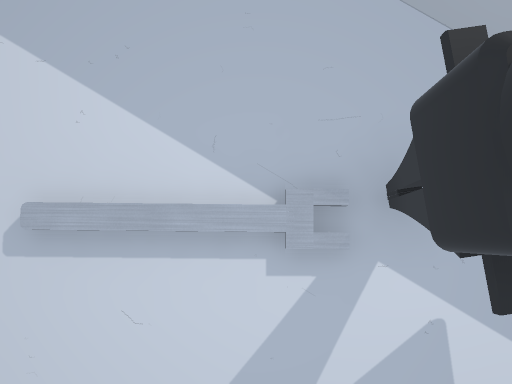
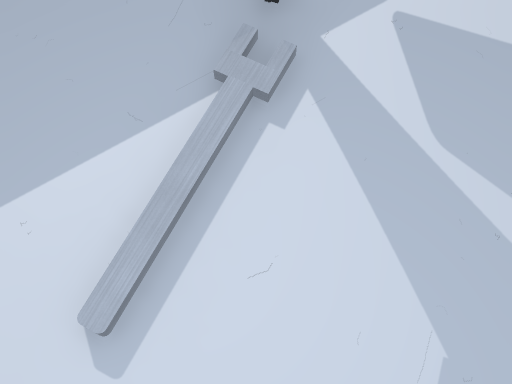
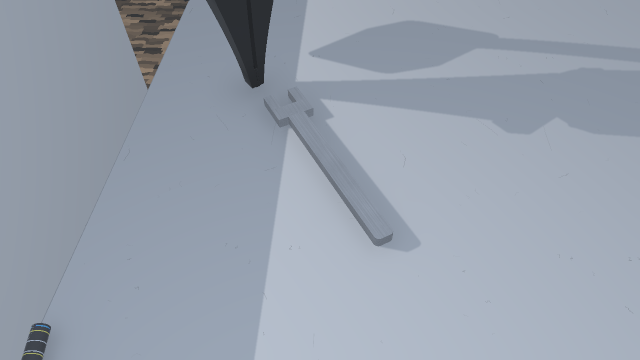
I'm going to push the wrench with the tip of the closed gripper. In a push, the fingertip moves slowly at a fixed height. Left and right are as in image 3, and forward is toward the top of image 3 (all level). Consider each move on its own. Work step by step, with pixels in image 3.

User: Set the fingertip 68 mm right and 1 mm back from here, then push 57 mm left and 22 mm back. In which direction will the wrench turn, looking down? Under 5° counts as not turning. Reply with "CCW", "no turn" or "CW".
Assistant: Center of mass: [321, 151]
Path: [330, 81] to [264, 99]
Looking along the push, its line passes 77 mm right of the center of mass.
Pushing on the right turns it counterclockwise.
Answer: CCW

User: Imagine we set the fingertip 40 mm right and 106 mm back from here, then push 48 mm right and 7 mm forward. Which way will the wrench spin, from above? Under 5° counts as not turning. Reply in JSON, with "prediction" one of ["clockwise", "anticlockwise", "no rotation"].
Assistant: Center of mass: [321, 151]
Path: [295, 170] to [360, 162]
Looking along the push, its line passes 16 mm right of the center of mass.
Pushing on the right turns it counterclockwise.
Answer: {"prediction": "anticlockwise"}

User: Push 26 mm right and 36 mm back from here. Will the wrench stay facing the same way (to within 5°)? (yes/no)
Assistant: Center of mass: [321, 151]
Path: [254, 83] to [281, 109]
Looking along the push, its line passes 3 mm left of the center of mass.
That leaves almost no lever to turn it.
Answer: yes

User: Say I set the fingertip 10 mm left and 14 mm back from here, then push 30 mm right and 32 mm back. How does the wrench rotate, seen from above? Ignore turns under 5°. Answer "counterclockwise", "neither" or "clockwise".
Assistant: Center of mass: [321, 151]
Path: [241, 93] to [273, 117]
Looking along the push, its line passes 1 mm right of the center of mass.
That leaves almost no lever to turn it.
Answer: neither

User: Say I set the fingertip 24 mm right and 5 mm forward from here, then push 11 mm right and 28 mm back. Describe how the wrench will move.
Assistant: Center of mass: [321, 151]
Path: [281, 79] to [292, 99]
The line of the push goes through the center of mass.
That leaves almost no lever to turn it.
Answer: It slides along with almost no turn.
